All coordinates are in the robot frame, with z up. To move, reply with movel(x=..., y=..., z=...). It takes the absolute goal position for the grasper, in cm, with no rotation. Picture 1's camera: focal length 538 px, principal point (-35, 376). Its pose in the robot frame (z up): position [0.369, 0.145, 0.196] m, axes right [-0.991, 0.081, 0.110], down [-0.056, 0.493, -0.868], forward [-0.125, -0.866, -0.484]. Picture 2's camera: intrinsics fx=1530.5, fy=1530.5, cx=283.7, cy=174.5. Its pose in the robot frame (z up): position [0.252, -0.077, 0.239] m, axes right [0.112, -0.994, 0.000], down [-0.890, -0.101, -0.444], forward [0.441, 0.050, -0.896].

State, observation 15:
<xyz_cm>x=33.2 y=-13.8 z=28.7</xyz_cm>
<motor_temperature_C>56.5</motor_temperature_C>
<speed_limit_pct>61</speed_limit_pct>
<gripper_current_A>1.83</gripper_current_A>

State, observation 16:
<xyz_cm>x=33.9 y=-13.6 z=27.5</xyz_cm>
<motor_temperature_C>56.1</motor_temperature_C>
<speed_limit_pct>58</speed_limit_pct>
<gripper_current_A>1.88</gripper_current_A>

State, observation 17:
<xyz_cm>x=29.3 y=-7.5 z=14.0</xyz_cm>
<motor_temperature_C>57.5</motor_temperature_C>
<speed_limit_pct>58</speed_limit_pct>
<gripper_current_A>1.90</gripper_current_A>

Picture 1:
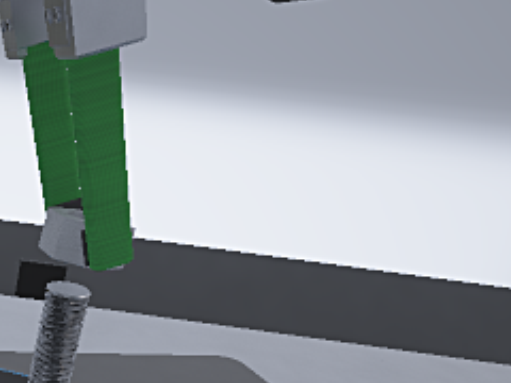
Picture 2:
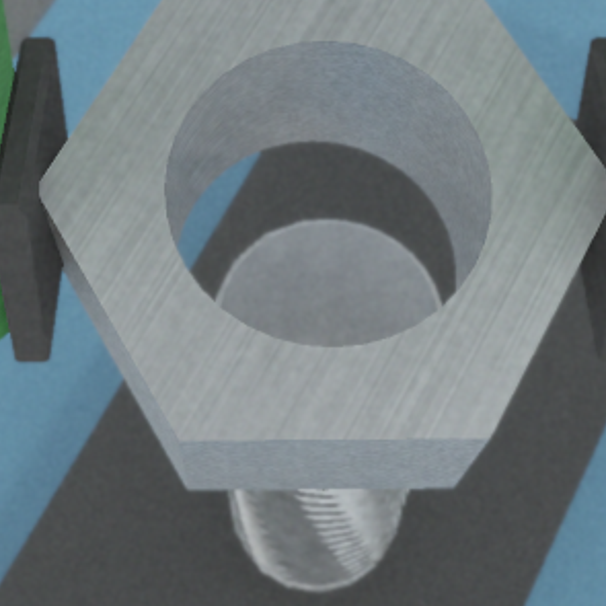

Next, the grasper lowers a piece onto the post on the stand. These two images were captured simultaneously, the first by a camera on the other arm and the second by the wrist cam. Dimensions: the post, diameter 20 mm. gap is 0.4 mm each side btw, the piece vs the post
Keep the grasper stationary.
movel(x=29.3, y=-7.5, z=14.0)

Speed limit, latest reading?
58%

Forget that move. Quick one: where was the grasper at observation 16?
x=33.9 y=-13.6 z=27.5
